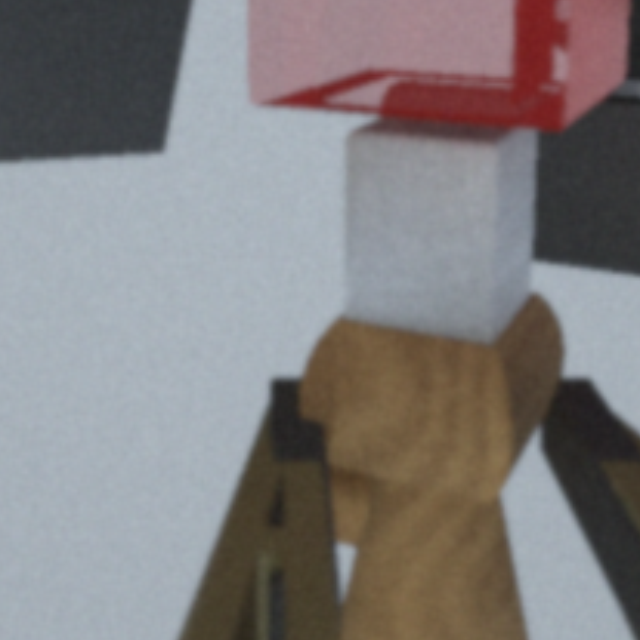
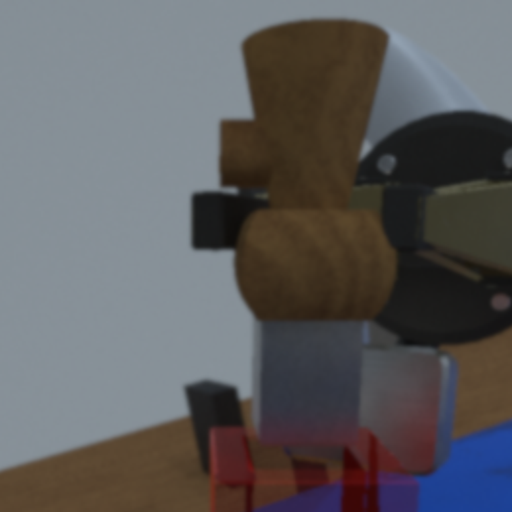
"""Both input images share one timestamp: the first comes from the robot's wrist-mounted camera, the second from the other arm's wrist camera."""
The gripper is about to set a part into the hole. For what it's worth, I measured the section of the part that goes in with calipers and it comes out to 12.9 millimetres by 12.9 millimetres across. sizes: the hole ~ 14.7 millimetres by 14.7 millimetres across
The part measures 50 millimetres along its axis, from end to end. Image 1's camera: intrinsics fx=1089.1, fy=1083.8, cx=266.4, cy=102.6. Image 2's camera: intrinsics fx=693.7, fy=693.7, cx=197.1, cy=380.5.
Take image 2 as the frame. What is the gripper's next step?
It's lined up and straight, so push it straight in.
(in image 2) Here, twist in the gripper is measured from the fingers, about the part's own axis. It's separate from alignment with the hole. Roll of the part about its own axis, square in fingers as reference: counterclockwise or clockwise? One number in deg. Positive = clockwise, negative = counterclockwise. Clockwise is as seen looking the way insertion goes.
-27
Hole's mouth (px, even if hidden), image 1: (447,94)
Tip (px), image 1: (444,124)
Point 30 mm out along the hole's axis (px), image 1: (438,420)
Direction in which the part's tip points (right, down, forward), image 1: [0.00, -0.99, -0.17]
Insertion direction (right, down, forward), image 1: [0.00, -0.99, -0.17]
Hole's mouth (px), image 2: (302,450)
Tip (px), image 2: (301,432)
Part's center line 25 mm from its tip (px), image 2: (307,250)
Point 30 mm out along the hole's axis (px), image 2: (309,232)
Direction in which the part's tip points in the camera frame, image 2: [0.00, 0.98, 0.20]
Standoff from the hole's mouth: 2.6 mm
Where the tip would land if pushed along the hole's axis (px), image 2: (300,450)
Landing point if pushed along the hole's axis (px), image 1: (444,94)
